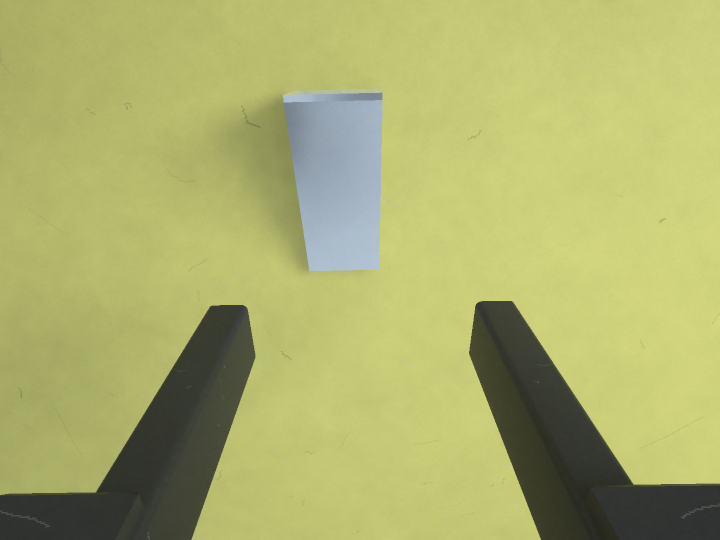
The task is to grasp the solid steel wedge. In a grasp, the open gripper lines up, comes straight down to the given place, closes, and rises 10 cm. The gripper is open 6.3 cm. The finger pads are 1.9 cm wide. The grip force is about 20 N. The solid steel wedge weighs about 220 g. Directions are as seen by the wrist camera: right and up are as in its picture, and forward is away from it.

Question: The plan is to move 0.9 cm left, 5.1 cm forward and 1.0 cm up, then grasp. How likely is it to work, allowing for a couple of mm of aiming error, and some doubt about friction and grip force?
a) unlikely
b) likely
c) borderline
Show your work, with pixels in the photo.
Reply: Open fingertips: [264, 291] and [416, 288]
Their height above the table: 0.9 cm
Way in: clear.
Between the pads: nothing. They close 0.5 cm short of it.
Answer: a
